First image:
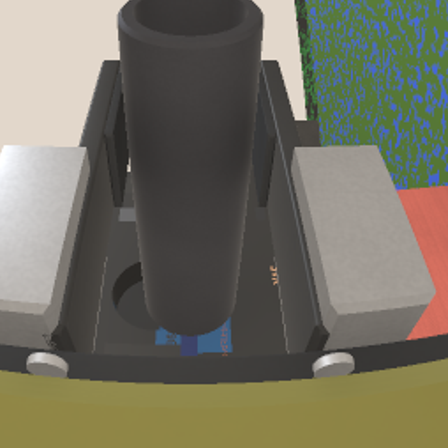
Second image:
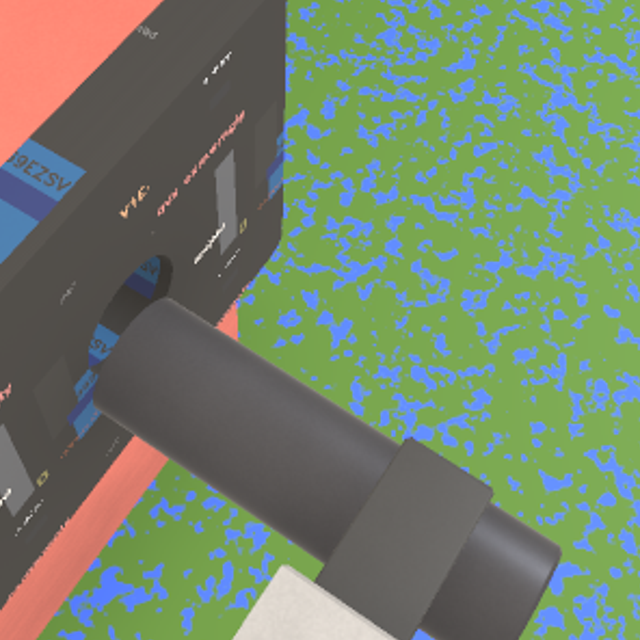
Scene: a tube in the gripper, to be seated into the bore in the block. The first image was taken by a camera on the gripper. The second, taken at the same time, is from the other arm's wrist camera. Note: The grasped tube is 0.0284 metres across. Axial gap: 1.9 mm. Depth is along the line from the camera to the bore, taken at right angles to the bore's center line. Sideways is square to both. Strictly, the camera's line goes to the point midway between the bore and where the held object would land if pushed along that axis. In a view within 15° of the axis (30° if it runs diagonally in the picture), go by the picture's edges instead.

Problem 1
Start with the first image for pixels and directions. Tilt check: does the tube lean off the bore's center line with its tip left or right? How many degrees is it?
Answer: Left, 1°
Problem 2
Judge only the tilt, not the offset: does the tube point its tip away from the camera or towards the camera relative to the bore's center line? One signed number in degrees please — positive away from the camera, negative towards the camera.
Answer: 1
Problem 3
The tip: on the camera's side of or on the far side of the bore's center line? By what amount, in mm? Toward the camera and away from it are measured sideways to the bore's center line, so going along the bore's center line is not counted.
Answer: Camera's side, 4.3 mm
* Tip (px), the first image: [190, 297]
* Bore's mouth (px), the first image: [156, 292]
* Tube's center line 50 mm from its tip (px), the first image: [190, 187]
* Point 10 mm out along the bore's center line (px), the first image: [154, 274]
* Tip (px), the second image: [134, 353]
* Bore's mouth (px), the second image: [131, 314]
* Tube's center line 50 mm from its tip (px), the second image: [326, 480]
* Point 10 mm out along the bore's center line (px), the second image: [170, 337]
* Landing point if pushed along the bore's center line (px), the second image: [127, 349]
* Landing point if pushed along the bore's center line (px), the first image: [190, 300]
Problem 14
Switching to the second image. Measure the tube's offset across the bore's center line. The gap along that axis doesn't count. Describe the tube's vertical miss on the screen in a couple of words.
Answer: Too far down
